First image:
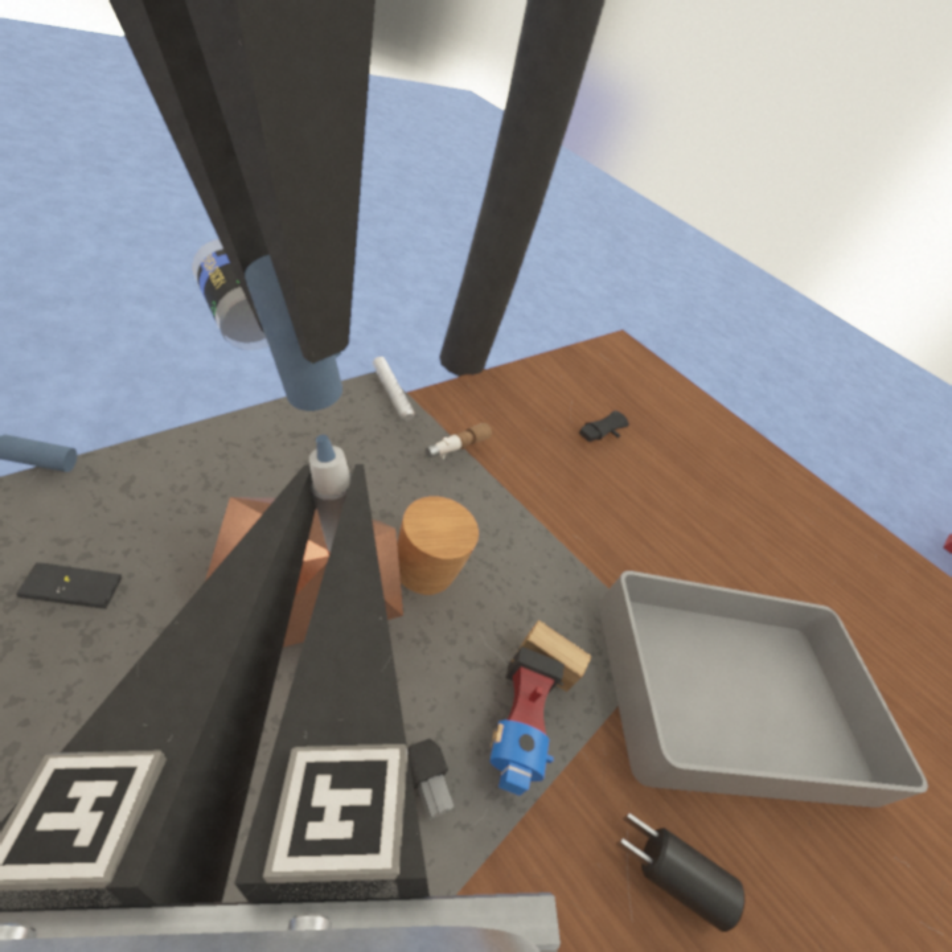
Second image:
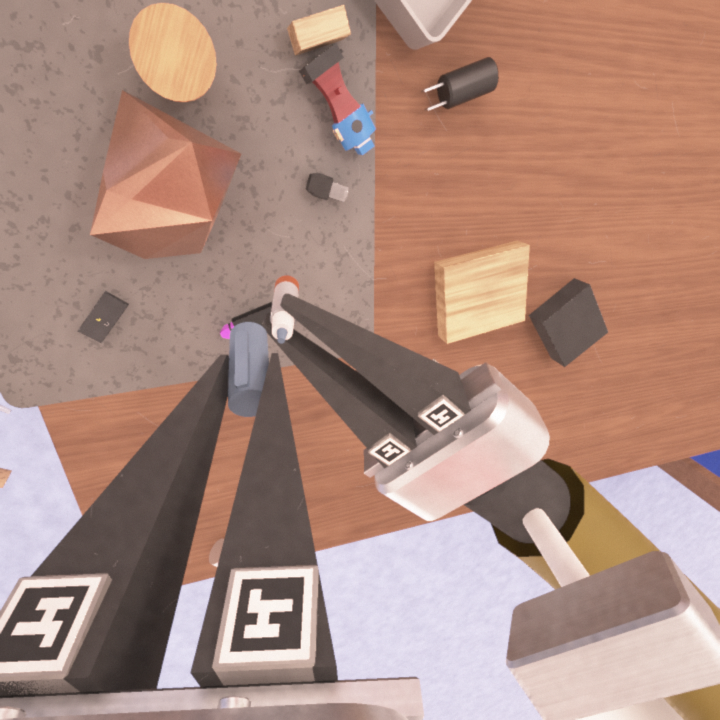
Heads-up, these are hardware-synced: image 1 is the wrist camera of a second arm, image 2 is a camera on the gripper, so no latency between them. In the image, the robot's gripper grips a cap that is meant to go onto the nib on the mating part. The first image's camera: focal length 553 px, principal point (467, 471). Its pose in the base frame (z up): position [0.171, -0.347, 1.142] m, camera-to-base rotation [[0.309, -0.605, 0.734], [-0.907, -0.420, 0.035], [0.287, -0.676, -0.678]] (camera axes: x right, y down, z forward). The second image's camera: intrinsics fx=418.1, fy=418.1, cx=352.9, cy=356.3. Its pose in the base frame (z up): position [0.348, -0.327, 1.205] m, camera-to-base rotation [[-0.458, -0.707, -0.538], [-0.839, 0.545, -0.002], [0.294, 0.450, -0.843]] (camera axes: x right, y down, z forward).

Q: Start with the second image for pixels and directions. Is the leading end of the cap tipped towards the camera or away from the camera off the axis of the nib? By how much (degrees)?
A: 4 degrees towards
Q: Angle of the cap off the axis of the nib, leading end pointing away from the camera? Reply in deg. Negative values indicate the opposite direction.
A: -4
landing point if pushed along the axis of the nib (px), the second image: (250, 328)
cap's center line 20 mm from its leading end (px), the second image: (249, 370)
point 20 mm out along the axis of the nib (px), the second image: (277, 370)
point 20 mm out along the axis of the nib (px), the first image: (306, 372)
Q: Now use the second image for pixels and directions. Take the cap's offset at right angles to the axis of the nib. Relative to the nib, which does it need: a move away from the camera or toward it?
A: away
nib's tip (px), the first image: (322, 438)
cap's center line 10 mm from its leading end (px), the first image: (306, 363)
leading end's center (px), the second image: (248, 335)
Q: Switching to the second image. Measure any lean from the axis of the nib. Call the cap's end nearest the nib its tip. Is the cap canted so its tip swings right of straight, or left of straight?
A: Left
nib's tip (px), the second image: (281, 340)
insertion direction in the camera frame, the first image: [0.00, 0.73, 0.68]
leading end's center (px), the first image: (314, 391)
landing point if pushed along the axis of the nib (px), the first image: (318, 406)
